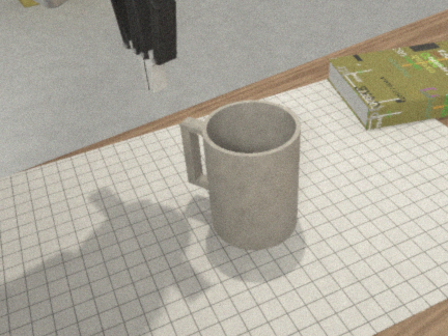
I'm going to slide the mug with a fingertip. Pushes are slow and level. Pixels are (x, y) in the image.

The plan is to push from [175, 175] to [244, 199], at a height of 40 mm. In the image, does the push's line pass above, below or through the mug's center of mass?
Below it

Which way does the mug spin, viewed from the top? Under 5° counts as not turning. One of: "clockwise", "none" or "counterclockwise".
counterclockwise
